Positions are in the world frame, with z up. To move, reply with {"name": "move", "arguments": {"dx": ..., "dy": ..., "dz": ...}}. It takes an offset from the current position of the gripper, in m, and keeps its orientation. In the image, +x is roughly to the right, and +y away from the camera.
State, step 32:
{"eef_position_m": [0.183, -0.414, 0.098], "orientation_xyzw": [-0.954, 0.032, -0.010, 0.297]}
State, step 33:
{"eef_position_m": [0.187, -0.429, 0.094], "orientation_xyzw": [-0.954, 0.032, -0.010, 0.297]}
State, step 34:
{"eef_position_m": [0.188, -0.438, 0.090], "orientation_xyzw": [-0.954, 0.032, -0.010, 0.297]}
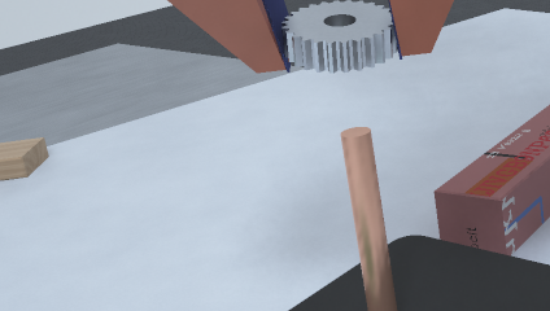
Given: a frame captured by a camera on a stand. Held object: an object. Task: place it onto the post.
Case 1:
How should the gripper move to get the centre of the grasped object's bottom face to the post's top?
{"name": "move", "arguments": {"dx": 0.000, "dy": -0.001, "dz": -0.021}}

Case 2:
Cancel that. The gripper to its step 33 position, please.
{"name": "move", "arguments": {"dx": -0.001, "dy": 0.009, "dz": 0.004}}
